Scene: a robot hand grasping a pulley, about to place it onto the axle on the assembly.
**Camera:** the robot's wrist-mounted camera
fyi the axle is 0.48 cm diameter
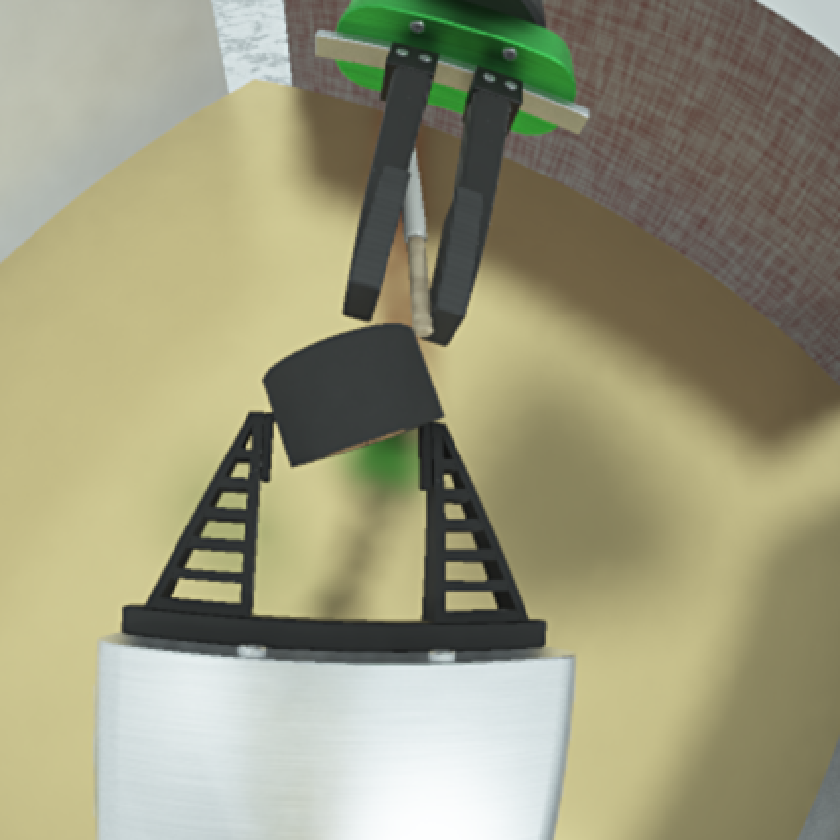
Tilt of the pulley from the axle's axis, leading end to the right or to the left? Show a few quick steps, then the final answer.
Leading end at (337, 354)
20 mm back along its center line: (366, 438)
If it were straight, that would be at (333, 436)
The difference has a component of 30.8 px to the right
At about 4.66 px/mm, that's 30.8 / 4.66 = 6.6 mm
Its back end leans asin(6.6 / 20) = 19° that way, so its leading end points to the left
Final answer: left
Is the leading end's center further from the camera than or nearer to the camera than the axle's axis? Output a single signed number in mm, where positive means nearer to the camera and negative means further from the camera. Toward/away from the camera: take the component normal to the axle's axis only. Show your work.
Leading end at (337, 354), axle at (422, 333)
Gap along the axis ≈ 8.2 mm
Pushed straight on, it lands at (338, 324)
Its miss has a component of 8.7 px nearer to the camera
Scale that way ≈ 2.41 px/mm
Offset = 8.7 / 2.41 = 3.6 mm
Final answer: 3.6
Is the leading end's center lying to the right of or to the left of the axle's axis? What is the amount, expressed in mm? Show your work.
Leading end at (337, 354), axle at (422, 333)
Gap along the axis ≈ 8.2 mm
Pushed straight on, it lands at (338, 324)
Its miss has a component of 84.2 px to the left
Scale that way ≈ 4.27 px/mm
Offset = 84.2 / 4.27 = 19.7 mm
Final answer: left, 19.7 mm
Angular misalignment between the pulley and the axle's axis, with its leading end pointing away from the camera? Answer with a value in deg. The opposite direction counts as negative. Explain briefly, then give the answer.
If it were straight, the pulley would be seen about 58° from end-on
It's seen about 78° from end-on
Its back end leans 78 - 58 = 20° further from the camera, so its leading end points nearer to the camera
Final answer: -20
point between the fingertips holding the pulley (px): (348, 419)
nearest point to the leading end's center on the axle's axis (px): (424, 363)
